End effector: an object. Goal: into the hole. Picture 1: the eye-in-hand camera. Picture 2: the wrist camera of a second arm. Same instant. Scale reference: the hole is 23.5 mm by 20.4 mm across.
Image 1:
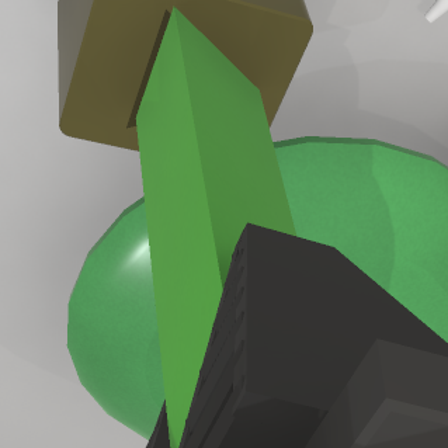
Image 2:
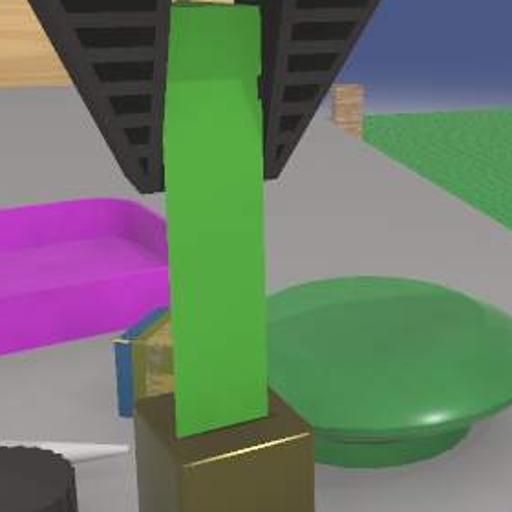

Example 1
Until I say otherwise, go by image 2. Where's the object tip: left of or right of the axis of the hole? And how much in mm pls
Left, 1.9 mm
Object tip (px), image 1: (190, 73)
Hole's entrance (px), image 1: (183, 80)
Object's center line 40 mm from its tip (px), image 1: (218, 231)
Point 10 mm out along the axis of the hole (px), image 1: (189, 115)
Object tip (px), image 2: (213, 415)
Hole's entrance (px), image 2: (221, 415)
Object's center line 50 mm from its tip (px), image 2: (206, 210)
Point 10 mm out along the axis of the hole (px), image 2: (220, 376)
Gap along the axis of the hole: 0.2 mm
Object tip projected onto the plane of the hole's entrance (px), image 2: (213, 416)
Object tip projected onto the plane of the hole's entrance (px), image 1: (189, 72)

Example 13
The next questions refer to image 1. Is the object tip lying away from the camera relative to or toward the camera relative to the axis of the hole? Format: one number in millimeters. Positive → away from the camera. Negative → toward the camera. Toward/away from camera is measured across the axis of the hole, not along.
-1.4

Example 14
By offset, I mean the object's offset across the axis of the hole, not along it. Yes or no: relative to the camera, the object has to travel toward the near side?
No
